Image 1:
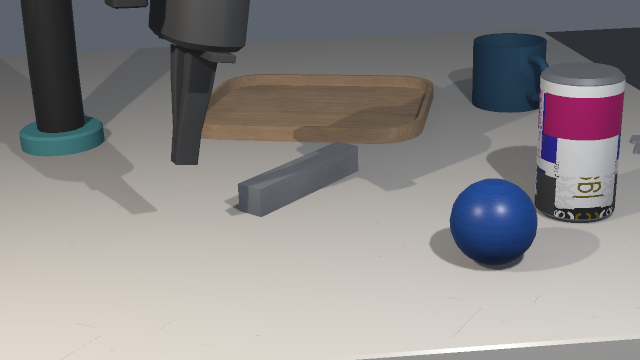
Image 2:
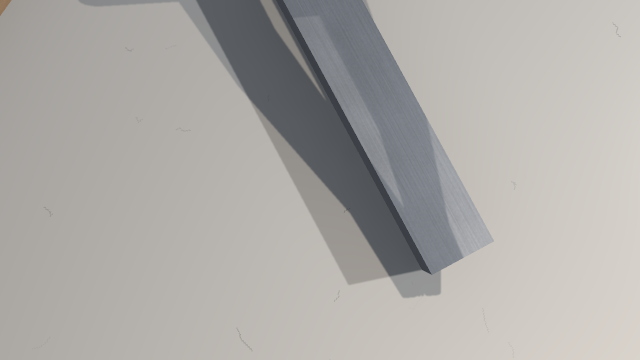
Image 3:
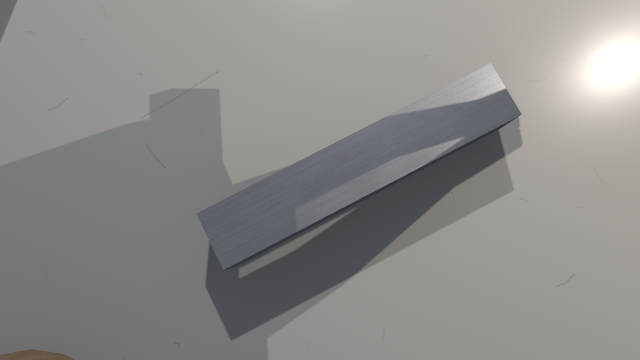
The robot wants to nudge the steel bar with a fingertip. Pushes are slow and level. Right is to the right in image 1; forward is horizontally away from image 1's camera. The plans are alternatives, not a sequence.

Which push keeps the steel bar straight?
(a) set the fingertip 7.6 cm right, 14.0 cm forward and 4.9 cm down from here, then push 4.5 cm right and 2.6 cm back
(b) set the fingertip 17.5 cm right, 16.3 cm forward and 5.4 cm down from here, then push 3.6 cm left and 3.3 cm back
(b)

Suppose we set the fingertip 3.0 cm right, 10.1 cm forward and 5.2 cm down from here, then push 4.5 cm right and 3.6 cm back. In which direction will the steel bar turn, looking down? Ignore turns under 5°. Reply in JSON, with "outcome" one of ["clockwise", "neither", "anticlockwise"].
{"outcome": "anticlockwise"}

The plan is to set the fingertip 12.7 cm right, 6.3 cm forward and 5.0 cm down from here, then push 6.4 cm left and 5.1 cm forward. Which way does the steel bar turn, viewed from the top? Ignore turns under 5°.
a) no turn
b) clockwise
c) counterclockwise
b
